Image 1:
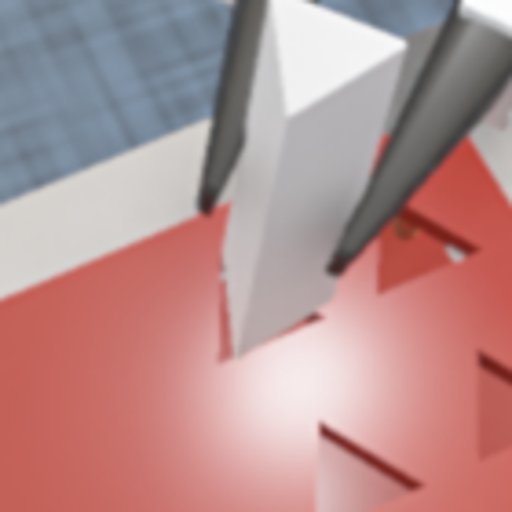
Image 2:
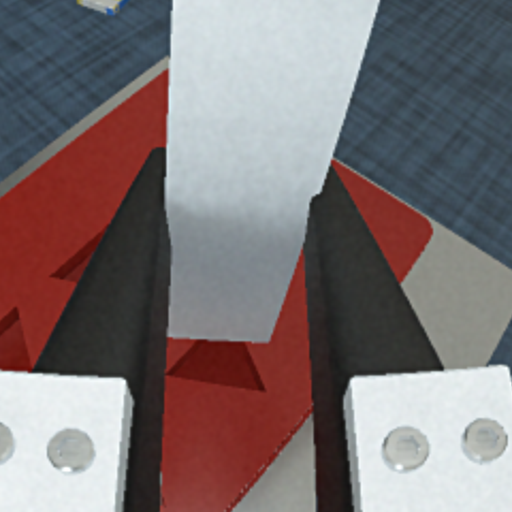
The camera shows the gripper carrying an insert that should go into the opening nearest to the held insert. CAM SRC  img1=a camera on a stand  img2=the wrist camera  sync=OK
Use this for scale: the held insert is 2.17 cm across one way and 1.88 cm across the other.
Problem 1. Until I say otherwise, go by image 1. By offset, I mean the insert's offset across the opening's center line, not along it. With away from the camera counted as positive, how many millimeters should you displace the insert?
4.7 mm
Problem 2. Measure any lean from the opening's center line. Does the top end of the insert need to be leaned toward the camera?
No
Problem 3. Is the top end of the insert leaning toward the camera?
Yes
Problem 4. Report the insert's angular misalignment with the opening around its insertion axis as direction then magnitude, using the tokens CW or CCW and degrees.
CCW 8
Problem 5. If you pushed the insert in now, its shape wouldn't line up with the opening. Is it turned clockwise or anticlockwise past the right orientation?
It's turned anticlockwise past it.
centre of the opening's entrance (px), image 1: (255, 312)
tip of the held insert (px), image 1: (263, 304)
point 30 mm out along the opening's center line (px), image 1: (277, 240)
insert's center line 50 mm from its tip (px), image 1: (292, 179)
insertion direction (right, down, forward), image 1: [0.00, 0.41, 0.91]
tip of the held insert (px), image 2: (216, 312)
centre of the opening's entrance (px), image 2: (220, 357)
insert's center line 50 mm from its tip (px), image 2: (243, 153)
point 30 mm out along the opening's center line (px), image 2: (229, 297)
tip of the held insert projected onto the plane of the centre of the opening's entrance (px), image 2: (213, 338)
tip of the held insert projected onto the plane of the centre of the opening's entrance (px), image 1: (254, 335)
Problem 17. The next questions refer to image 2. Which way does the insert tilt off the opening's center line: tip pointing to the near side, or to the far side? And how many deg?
near side, 2 degrees
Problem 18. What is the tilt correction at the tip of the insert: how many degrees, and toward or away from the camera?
2° away from the camera
